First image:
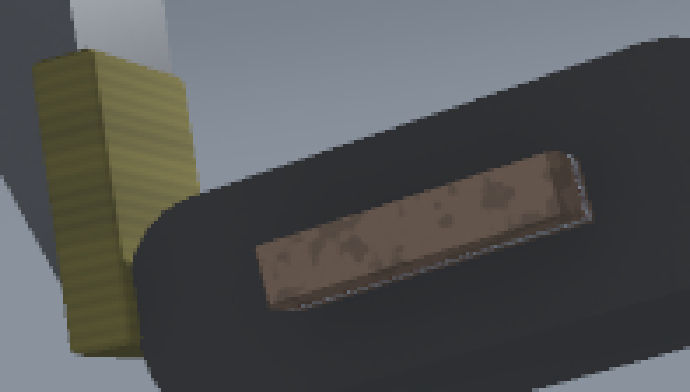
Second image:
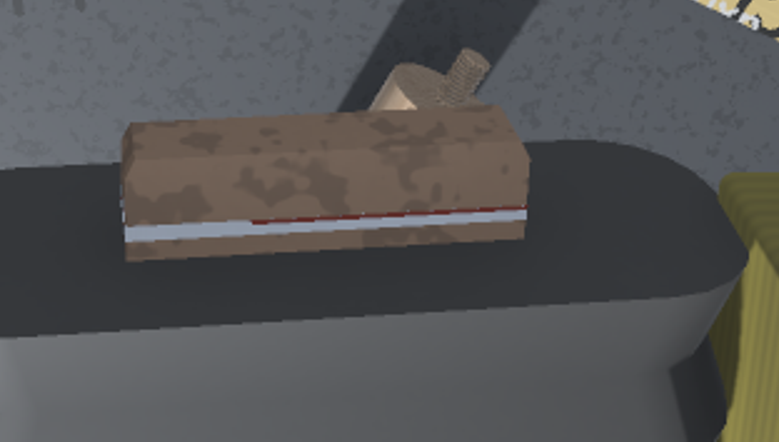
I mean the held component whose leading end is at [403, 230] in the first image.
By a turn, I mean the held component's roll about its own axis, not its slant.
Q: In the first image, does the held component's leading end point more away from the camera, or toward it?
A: toward
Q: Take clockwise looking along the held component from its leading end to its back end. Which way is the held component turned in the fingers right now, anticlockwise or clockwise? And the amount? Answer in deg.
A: anticlockwise, 6°
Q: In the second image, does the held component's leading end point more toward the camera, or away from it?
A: toward
